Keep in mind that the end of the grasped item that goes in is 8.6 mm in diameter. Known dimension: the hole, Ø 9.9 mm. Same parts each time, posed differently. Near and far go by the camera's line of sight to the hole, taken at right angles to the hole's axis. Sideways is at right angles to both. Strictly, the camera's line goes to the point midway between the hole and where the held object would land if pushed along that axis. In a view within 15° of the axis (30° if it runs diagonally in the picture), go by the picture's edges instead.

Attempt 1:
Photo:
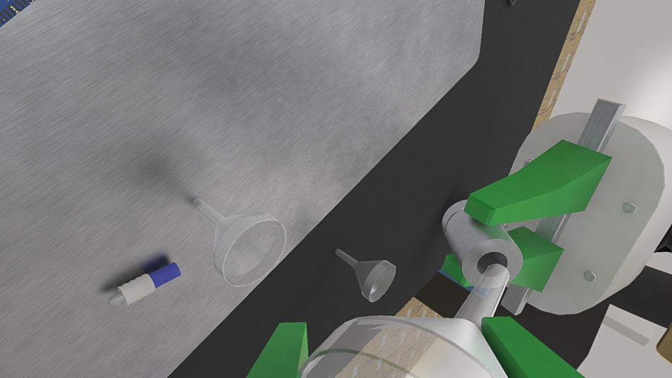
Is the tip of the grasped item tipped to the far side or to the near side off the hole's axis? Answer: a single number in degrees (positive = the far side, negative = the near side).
21
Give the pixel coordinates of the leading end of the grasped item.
[497, 273]
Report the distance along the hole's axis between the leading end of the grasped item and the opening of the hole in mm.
5 mm

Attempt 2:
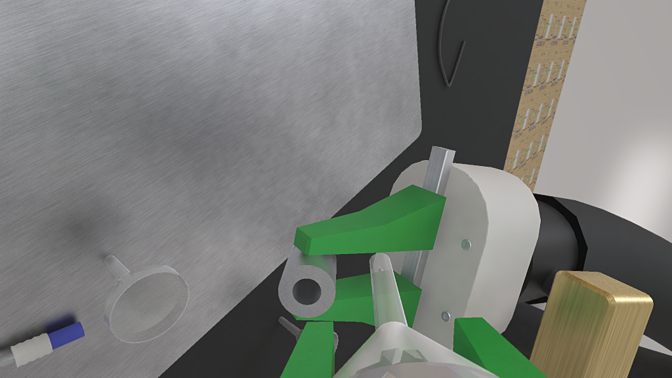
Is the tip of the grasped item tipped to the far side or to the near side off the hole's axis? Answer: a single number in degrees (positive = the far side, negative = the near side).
-13
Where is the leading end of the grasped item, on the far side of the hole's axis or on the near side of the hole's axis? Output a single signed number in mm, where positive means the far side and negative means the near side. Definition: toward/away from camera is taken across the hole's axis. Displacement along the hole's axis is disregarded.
-11
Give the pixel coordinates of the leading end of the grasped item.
[379, 261]
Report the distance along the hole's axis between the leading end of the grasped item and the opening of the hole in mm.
1 mm

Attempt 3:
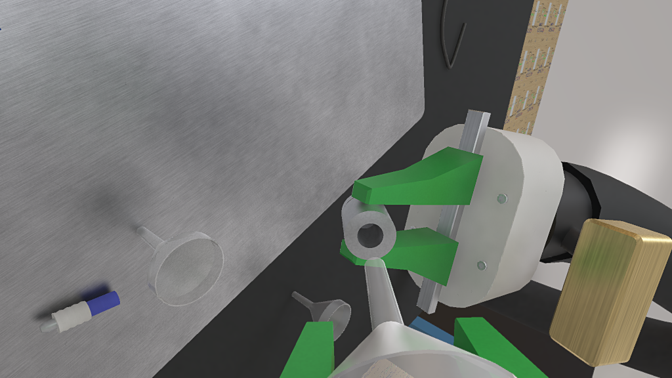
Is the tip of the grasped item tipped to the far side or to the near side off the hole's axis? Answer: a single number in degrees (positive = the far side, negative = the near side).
-8
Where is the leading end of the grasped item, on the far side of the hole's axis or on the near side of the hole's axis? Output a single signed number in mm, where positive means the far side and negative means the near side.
4
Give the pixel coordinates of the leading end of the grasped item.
[374, 265]
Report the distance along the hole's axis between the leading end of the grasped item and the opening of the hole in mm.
18 mm

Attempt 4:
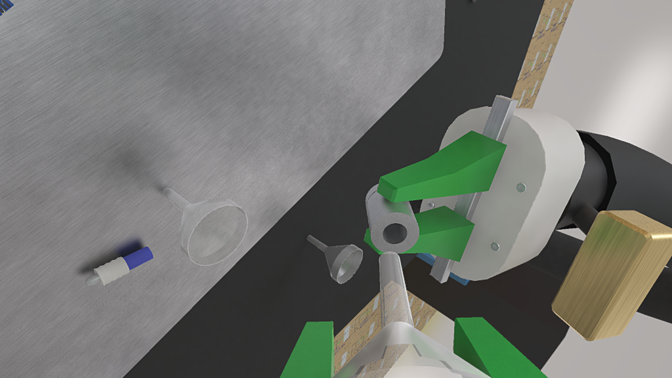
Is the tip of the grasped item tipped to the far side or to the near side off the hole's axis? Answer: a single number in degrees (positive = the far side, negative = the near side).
0
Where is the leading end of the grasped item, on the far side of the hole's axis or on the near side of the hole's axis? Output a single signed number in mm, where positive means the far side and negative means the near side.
-8
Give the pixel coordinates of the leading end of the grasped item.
[389, 259]
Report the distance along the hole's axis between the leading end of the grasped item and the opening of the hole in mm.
27 mm

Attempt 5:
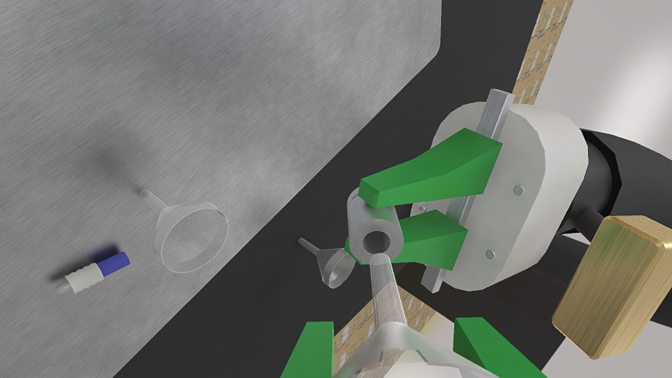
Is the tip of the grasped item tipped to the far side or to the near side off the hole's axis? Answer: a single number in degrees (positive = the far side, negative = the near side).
0
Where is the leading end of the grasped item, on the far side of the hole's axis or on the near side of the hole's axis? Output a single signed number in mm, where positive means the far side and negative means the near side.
0
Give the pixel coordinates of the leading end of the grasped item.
[379, 261]
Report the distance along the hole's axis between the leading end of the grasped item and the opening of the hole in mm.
11 mm

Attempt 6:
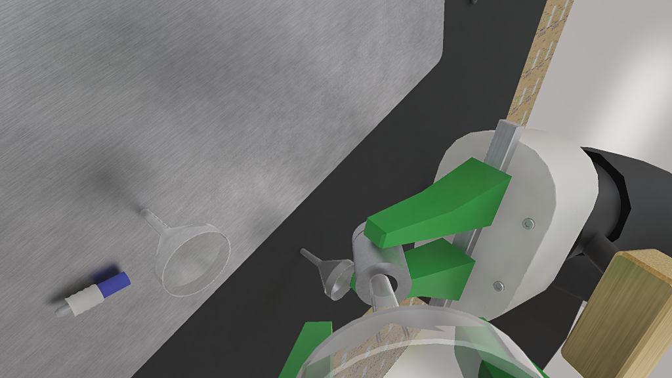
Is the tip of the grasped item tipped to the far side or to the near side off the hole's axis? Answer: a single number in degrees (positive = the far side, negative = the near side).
15
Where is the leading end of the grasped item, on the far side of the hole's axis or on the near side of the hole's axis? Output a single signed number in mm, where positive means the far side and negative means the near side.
-4
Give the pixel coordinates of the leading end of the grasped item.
[379, 283]
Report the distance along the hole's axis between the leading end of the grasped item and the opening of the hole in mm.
3 mm

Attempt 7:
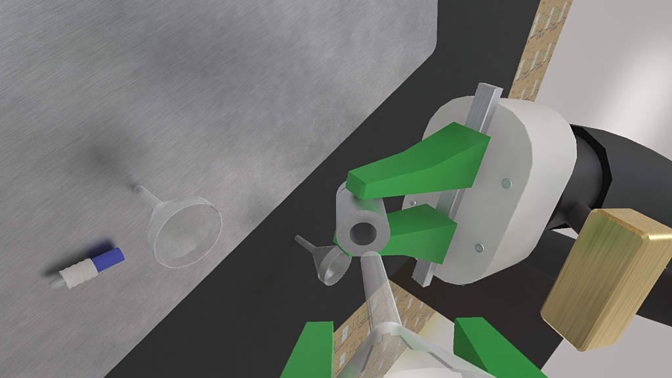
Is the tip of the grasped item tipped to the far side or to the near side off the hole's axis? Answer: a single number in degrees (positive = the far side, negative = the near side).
-2
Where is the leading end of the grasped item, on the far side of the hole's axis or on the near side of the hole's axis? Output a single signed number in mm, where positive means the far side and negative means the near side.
2
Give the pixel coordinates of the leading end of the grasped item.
[370, 259]
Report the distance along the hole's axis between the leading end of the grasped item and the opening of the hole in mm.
13 mm
